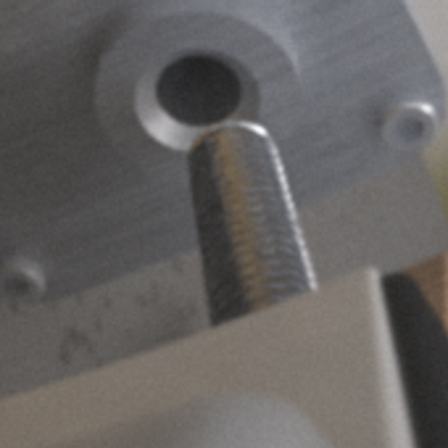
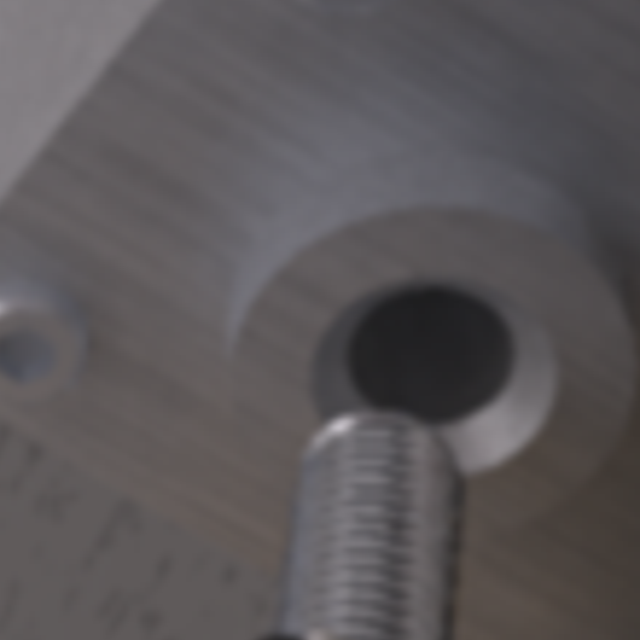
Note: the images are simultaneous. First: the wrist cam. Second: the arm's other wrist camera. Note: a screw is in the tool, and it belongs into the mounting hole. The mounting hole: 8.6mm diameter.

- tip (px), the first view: (231, 156)
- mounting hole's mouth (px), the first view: (197, 102)
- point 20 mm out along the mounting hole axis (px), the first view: (191, 236)
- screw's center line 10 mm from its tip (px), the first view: (246, 225)
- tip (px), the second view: (381, 481)
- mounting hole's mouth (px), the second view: (433, 378)
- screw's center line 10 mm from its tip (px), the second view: (366, 605)
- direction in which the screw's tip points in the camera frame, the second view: [0.08, -0.39, 0.92]
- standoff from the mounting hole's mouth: 11 mm
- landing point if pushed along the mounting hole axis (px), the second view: (373, 343)
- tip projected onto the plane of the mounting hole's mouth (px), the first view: (231, 87)
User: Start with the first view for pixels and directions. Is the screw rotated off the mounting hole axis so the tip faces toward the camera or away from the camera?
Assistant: away
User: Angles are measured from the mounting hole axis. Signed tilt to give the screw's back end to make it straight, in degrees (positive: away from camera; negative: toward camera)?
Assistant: +3.5°
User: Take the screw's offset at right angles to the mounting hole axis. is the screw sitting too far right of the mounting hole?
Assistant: yes
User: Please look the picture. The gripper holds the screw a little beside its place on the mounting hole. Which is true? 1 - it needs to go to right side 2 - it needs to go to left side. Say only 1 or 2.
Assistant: 2
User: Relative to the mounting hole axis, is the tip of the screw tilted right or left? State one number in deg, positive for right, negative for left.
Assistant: -6.2
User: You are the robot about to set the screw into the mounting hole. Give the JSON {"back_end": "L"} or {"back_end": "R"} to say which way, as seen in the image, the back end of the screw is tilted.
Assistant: {"back_end": "R"}
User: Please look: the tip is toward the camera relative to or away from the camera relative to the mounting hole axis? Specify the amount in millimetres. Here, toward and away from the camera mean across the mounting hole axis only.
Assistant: 2 mm toward
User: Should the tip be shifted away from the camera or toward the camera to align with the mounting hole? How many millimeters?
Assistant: 2 mm away
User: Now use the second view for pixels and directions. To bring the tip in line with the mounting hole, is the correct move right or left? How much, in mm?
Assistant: 3 mm right
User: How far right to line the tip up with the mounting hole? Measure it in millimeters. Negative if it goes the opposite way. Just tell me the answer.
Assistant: 3
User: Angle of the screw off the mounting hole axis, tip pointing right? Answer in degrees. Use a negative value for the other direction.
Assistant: 5.5
